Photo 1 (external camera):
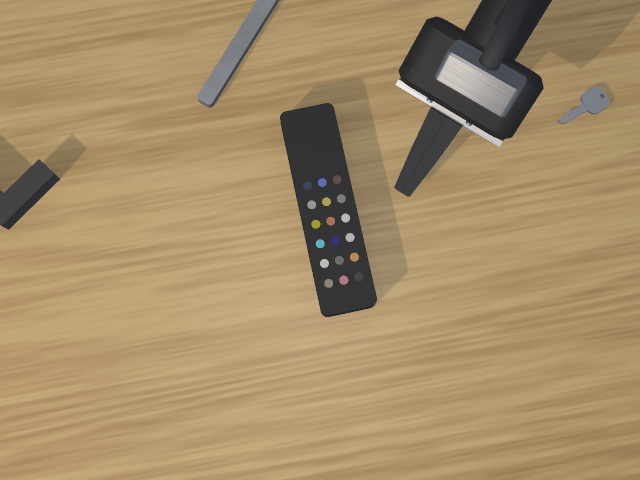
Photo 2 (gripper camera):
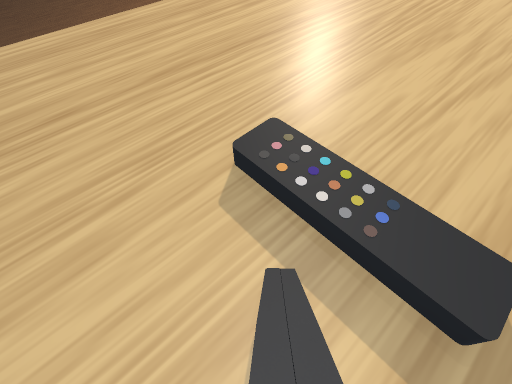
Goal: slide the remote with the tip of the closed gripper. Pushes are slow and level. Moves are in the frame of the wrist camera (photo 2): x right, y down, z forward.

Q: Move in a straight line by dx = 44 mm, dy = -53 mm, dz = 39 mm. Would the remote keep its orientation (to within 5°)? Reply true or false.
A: false
